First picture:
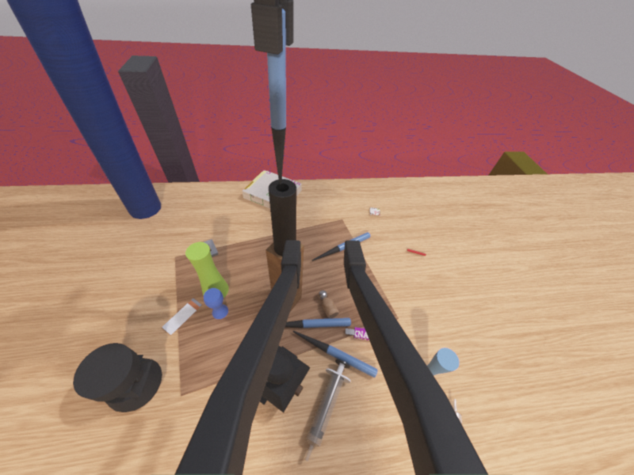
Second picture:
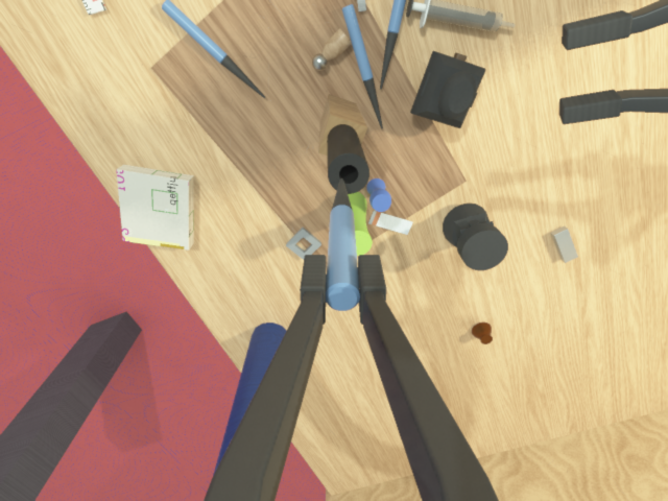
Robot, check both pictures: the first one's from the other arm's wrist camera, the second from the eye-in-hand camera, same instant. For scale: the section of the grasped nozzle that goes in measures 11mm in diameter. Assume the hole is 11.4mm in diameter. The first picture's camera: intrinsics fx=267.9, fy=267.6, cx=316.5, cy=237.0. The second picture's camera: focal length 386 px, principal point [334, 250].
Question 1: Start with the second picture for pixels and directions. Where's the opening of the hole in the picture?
[348, 174]
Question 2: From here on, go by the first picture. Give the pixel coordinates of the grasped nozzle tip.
[280, 183]
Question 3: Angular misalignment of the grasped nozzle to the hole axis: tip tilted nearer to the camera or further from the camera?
Nearer
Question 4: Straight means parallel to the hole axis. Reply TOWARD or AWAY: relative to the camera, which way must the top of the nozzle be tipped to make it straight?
TOWARD
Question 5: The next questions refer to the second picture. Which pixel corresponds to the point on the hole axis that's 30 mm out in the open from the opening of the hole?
[351, 192]
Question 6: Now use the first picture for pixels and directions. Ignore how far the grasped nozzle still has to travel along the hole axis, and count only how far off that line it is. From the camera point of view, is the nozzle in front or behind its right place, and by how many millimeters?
Behind, 5.1 mm
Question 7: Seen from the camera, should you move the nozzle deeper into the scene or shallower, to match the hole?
Shallower
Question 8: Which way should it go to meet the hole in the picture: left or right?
Right
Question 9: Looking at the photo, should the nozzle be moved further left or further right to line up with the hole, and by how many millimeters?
Further right, 1.8 mm
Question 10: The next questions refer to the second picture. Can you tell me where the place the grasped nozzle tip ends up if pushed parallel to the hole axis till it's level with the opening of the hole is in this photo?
[341, 180]
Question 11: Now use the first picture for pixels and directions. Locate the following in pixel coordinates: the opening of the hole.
[282, 187]
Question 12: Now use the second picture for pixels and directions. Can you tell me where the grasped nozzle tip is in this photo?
[341, 180]
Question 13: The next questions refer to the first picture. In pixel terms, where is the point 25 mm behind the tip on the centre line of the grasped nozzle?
[279, 158]
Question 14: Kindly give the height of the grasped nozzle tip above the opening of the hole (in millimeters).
0.2
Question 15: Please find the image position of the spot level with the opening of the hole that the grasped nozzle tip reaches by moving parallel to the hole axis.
[280, 183]
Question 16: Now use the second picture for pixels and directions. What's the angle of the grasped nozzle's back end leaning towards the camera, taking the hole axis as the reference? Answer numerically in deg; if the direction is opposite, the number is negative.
0
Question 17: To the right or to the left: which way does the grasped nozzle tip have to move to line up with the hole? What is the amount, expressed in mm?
4.6 mm right
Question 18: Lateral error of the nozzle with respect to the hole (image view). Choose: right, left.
Left
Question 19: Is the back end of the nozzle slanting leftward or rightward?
It slants leftward.
